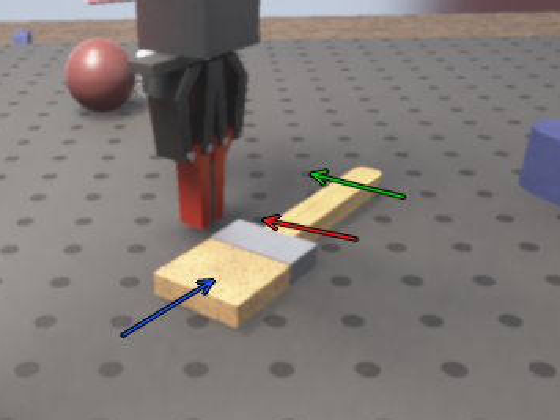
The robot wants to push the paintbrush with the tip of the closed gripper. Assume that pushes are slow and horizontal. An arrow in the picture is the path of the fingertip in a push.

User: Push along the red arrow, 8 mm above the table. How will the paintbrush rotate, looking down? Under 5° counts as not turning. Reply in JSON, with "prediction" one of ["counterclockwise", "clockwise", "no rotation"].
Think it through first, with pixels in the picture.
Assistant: The push goes from (355, 239) to (264, 220).
In the picture, it goes mostly left.
The center of mass is at (276, 242). Projected to the push's height, it's at (277, 238).
The push's line passes above the center of mass.
Pushing left, above the center of mass, turns it counterclockwise.
Answer: {"prediction": "counterclockwise"}
